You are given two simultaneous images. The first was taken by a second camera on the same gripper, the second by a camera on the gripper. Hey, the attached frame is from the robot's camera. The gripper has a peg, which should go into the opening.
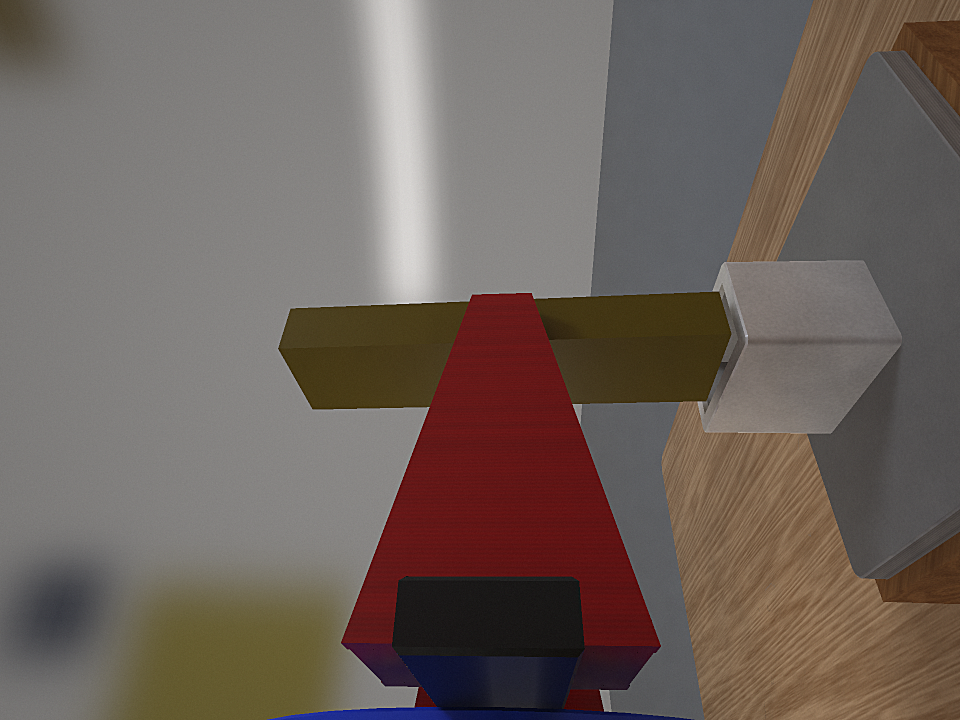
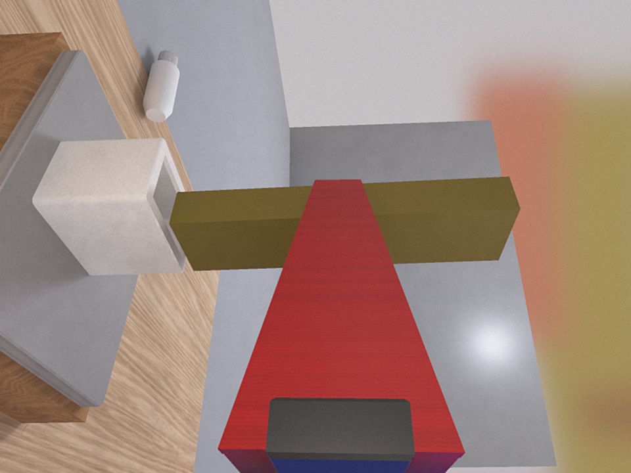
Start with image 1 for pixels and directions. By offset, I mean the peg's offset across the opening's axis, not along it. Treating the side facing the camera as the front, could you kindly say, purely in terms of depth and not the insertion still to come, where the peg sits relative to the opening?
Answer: In front of it

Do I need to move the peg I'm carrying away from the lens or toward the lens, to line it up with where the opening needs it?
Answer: I need to move it away from the lens.

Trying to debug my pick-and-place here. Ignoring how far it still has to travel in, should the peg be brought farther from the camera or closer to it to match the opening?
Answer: Farther

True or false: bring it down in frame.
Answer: True

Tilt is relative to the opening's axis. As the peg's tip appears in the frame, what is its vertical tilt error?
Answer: Tip tilted up

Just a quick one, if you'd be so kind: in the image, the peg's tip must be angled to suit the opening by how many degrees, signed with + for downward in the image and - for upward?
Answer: +2°
